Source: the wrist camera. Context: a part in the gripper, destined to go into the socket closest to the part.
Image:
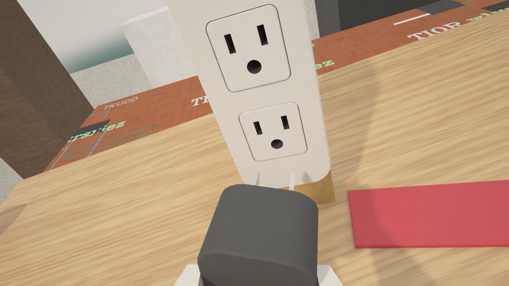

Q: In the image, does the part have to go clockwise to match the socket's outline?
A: No.

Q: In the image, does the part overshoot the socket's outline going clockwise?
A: Yes.

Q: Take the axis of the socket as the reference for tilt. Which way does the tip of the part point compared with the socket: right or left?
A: Right
